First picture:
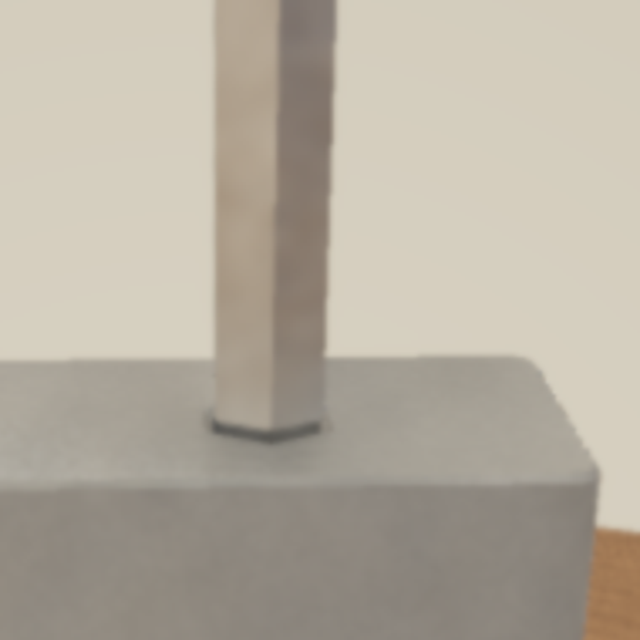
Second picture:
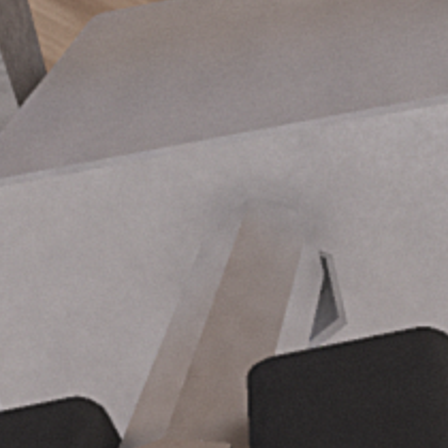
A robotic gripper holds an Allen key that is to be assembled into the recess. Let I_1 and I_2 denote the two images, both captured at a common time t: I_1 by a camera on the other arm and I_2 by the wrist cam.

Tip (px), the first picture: [267, 416]
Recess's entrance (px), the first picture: [266, 419]
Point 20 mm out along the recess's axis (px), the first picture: [272, 90]
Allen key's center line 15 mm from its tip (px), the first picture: [271, 167]
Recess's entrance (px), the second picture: [277, 300]
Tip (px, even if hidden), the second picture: [265, 252]
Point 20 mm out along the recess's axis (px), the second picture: [242, 429]
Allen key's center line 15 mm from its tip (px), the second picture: [238, 339]
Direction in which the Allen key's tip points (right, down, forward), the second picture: [0.11, -0.33, 0.94]
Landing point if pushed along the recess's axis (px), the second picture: [267, 244]
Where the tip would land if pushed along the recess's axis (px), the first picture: [267, 438]

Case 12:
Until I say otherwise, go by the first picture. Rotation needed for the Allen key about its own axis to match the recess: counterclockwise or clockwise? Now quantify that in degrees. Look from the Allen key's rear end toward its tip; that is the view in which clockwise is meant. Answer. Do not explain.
0°

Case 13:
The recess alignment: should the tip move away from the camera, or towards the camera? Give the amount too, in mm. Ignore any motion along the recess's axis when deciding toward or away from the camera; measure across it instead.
4 mm away

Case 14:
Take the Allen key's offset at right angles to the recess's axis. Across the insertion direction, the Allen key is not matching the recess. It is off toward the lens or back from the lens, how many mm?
Toward the lens, 4 mm.
